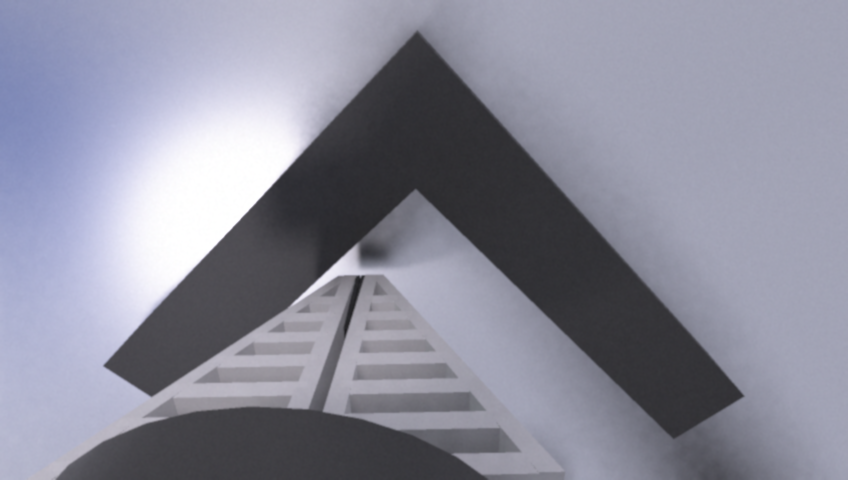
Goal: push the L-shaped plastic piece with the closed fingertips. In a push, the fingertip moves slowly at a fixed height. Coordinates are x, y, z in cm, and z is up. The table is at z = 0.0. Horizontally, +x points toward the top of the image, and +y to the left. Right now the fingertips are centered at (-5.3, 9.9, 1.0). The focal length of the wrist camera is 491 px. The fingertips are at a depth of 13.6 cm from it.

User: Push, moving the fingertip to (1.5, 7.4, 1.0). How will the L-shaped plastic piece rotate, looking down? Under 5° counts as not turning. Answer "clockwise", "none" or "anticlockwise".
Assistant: clockwise

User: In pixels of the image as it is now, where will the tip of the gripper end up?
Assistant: (459, 14)
